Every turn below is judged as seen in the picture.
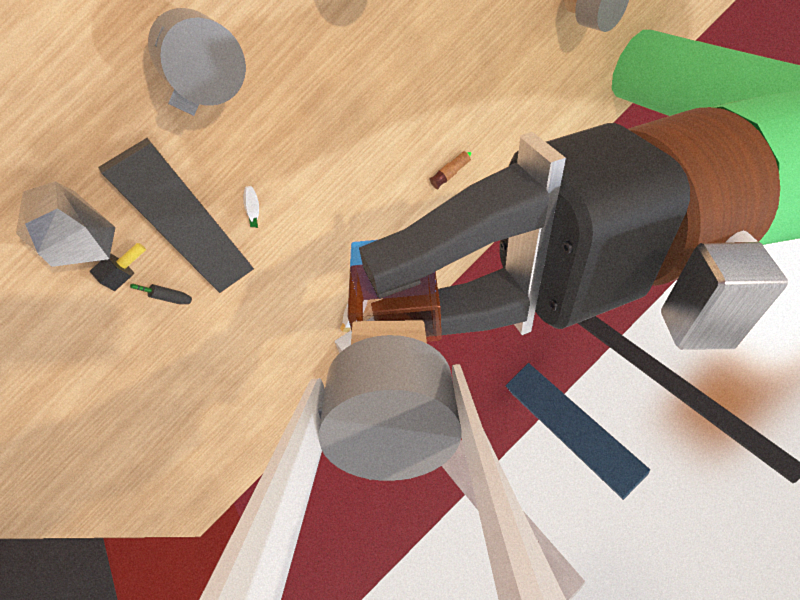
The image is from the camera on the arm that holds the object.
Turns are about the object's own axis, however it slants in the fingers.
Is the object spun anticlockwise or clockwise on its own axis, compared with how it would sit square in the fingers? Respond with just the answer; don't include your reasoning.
Clockwise
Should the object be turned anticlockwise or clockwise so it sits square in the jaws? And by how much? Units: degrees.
Anticlockwise, 6°
